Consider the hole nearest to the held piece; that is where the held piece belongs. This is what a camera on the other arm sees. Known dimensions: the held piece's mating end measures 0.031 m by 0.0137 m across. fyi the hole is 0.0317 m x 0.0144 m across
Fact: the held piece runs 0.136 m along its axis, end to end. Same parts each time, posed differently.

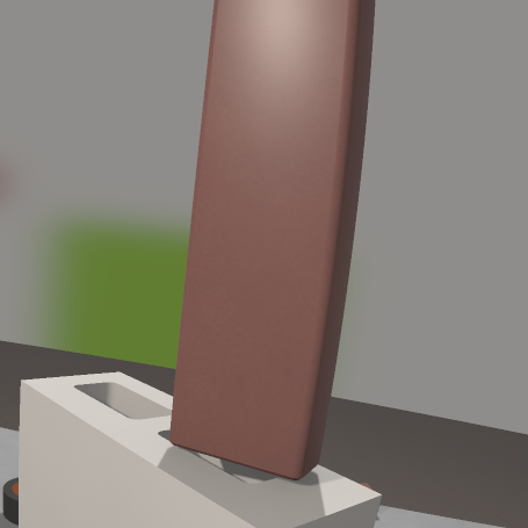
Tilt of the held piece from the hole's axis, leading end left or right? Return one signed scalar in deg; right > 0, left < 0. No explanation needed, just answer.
1
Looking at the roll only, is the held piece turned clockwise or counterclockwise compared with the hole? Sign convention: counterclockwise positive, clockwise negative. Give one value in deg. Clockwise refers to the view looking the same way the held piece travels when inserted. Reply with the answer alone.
21
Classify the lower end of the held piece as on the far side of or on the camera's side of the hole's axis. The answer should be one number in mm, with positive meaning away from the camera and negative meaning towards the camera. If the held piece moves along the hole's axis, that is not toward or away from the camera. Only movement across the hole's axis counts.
-3
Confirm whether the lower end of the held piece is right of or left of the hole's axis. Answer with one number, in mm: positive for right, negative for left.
5
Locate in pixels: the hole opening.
(222, 451)
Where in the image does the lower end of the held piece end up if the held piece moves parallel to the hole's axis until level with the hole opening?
(242, 459)

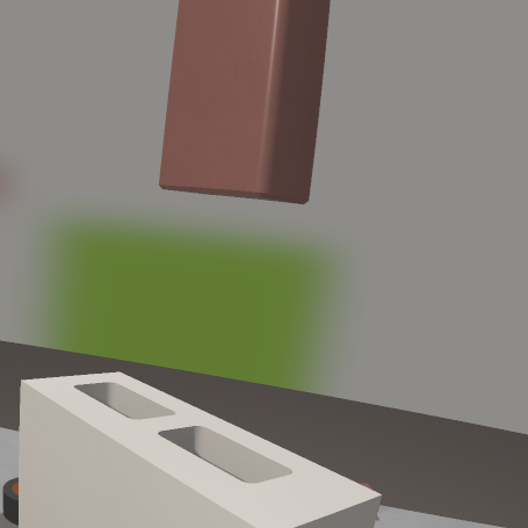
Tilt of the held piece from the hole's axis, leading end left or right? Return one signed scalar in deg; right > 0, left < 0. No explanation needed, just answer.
0
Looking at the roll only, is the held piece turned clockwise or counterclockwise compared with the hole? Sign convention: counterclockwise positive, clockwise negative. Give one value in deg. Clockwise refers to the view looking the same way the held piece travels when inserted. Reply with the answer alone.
0
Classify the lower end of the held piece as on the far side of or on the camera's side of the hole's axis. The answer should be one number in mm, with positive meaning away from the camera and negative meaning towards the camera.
-5
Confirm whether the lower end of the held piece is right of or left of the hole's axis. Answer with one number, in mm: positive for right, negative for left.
-5
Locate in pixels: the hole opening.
(222, 451)
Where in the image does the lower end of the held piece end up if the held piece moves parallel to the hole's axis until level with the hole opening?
(196, 455)

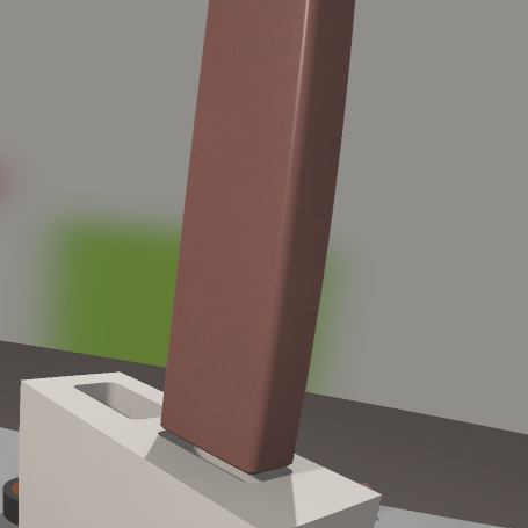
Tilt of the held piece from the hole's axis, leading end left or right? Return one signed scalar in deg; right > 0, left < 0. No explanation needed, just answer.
0
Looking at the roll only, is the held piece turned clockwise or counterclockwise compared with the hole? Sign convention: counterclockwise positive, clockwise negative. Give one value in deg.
0
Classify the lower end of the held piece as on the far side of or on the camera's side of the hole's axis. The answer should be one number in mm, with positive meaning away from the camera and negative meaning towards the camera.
0
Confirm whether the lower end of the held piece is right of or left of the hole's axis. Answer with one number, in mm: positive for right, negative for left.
0
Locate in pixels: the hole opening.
(222, 451)
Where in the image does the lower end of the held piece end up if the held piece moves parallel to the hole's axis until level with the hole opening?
(222, 451)

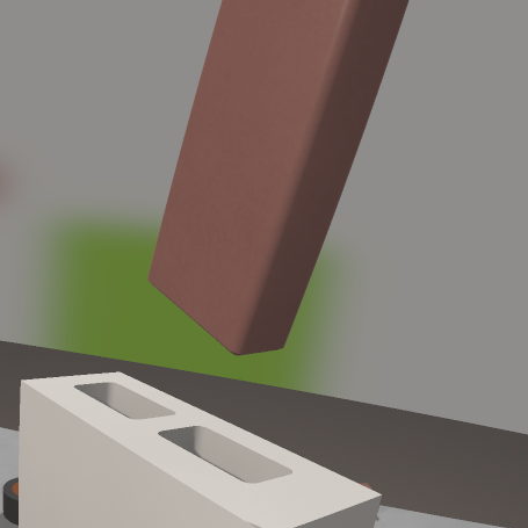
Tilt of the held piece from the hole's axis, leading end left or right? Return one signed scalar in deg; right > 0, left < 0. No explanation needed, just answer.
-10
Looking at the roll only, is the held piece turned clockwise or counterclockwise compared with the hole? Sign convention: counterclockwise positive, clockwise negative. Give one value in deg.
0
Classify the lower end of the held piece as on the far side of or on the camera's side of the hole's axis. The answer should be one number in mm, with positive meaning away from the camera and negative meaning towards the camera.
-5
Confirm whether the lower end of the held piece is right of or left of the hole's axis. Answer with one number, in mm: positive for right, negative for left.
-6
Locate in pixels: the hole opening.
(222, 451)
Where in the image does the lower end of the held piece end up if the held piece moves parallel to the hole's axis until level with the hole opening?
(194, 456)
